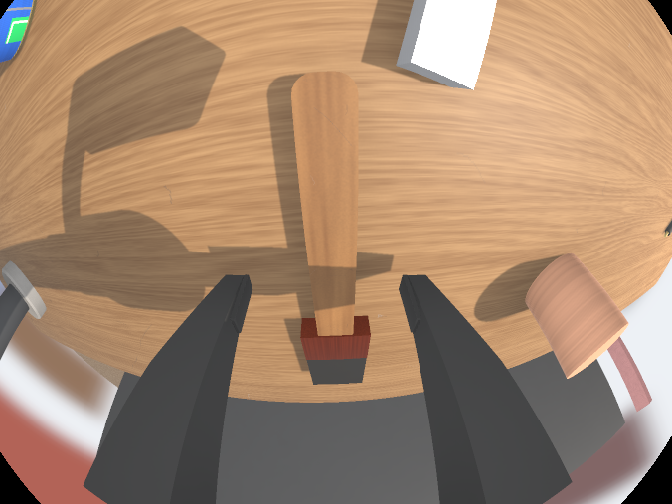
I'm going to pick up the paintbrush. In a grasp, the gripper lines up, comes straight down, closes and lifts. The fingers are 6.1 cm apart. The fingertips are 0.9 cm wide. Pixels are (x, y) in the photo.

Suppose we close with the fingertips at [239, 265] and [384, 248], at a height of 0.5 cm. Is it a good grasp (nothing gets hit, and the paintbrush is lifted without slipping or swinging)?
Yes.
